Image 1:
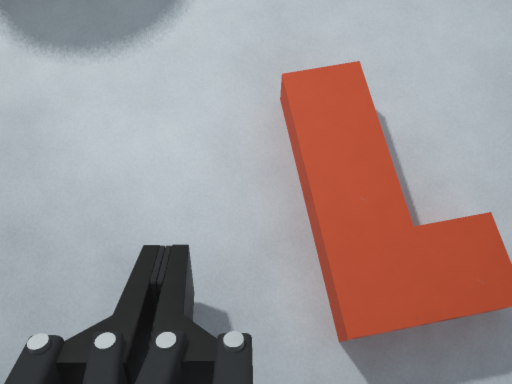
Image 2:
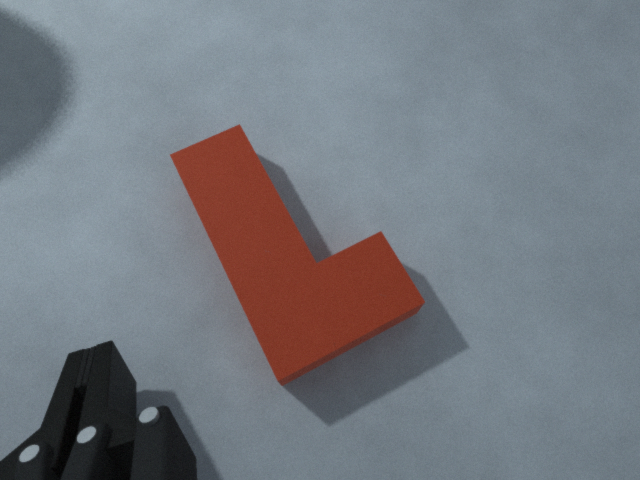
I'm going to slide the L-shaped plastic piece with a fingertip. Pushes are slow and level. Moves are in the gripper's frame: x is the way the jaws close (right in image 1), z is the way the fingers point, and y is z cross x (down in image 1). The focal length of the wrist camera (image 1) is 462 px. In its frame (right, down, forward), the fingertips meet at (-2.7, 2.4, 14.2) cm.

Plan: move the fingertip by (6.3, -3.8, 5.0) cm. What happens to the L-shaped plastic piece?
It slides, and turns clockwise by about 25° (seen from above).
